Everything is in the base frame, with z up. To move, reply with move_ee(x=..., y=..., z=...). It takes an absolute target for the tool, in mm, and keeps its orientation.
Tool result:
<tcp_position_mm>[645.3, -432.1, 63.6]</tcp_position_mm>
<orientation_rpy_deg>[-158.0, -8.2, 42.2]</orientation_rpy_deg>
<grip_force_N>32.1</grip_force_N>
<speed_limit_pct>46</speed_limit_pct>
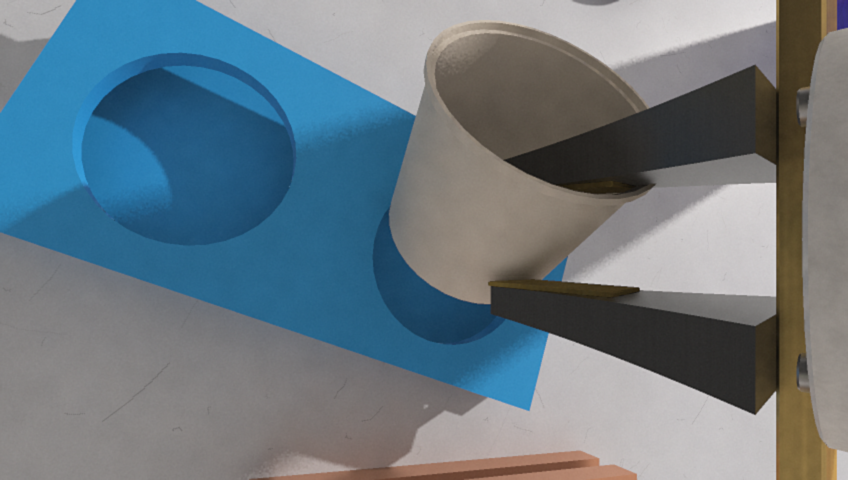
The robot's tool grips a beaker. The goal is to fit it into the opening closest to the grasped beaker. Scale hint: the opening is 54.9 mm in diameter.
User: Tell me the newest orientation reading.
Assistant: [-158.0, -8.2, 42.2]
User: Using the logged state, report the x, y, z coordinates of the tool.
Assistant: [645.3, -432.1, 63.6]
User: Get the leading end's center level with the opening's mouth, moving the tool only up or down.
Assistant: move_ee(x=645.3, y=-432.1, z=51.9)
